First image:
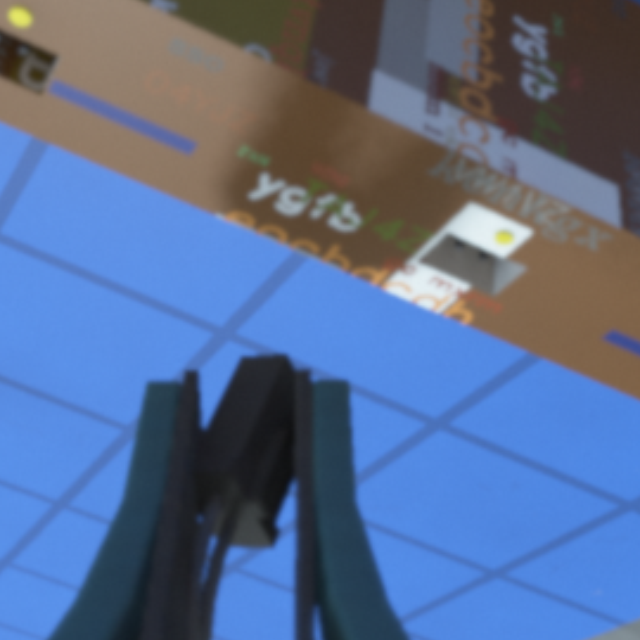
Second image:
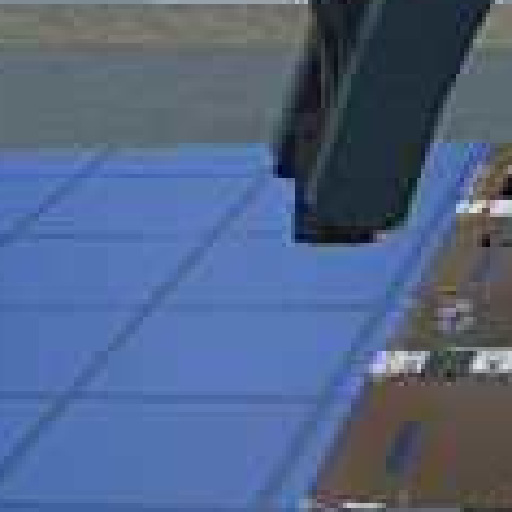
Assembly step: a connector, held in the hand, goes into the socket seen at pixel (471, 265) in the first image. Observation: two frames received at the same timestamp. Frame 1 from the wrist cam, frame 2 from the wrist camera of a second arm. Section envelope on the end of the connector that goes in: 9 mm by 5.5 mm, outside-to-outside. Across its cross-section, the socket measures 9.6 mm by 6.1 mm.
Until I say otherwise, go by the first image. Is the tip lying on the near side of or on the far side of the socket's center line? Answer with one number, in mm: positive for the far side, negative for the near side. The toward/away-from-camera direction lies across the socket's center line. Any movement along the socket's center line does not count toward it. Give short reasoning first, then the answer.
The first image: tip at (281, 384), socket at (471, 265)
The second image: tip at (334, 243), socket at (447, 365)
Let g be the gap along the axis, d the offset away from the first image's camera, and s the offset to the right in the first image
s ≈ -18.1 mm
In the first image it looks 13.5 mm out along the axis: 0.79 g + 0.61 d + 0.06 s = 13.5
In the second image it looks -12.8 mm across the axis (right is positive): -0.96 d + 0.27 s = -12.8
Solving: g = 12.1 mm, d = 8.2 mm
So: 8.2

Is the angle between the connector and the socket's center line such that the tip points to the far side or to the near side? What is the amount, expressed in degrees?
10 degrees to the far side

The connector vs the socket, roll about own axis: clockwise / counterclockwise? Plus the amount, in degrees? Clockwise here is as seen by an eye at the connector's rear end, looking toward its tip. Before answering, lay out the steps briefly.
Across its tip, its midline runs from (259, 385) to (305, 383)
Matched to the socket, that would run from (269, 396) to (294, 371)
So it's rolled about 37° clockwise
So: 37 degrees clockwise

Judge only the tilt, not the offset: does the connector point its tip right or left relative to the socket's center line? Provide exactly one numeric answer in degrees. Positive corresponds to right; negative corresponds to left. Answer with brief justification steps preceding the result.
Tip at (281, 384)
10 mm back along its center line: (247, 458)
If it were straight, that would be at (266, 472)
The difference has a component of 19.3 px left
At about 10.24 px/mm, that's 19.3 / 10.24 = 1.9 mm
Its rear end leans asin(1.9 / 10) = 11° that way, so its tip points right
So: 11

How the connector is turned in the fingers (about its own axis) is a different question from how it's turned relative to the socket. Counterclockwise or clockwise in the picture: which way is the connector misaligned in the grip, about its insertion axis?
counterclockwise

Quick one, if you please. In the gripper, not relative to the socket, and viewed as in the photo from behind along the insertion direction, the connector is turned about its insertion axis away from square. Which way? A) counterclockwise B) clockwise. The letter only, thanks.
A

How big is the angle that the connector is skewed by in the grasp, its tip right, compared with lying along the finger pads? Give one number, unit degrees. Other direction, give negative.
18
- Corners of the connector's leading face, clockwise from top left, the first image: (242, 353), (288, 350), (321, 414), (275, 416)
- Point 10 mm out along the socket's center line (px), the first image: (468, 345)
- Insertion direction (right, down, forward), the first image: [0.16, -0.71, 0.69]
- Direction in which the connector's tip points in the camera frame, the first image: [0.34, -0.55, 0.76]
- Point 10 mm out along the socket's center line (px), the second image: (439, 288)
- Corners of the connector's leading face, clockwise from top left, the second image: (293, 242), (346, 240), (375, 243), (321, 245)
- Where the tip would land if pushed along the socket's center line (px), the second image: (343, 332)
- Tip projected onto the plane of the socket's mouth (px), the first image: (297, 290)
